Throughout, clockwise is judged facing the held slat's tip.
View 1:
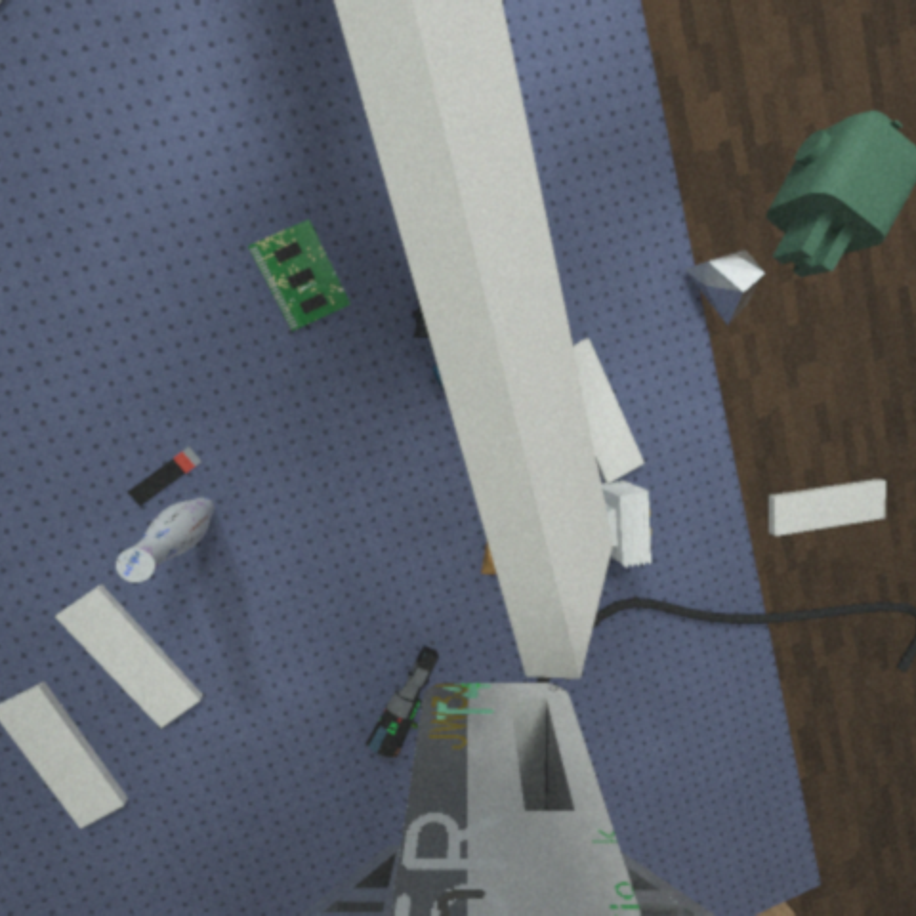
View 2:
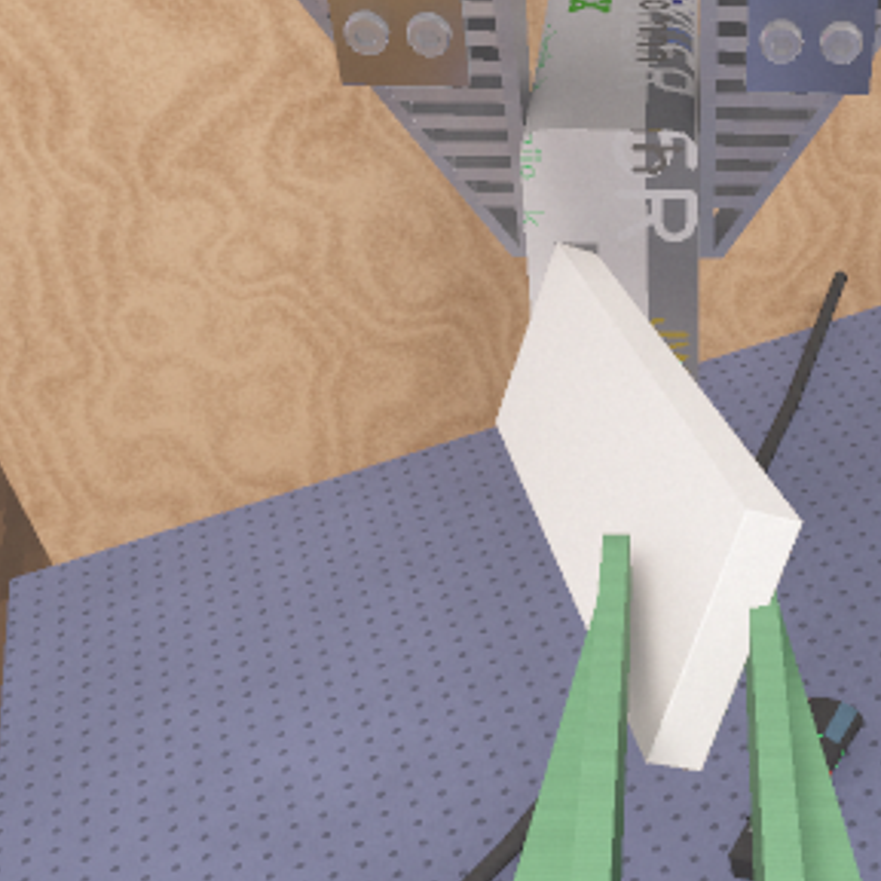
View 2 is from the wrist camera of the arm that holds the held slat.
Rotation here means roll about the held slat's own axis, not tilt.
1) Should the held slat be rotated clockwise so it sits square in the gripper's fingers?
yes
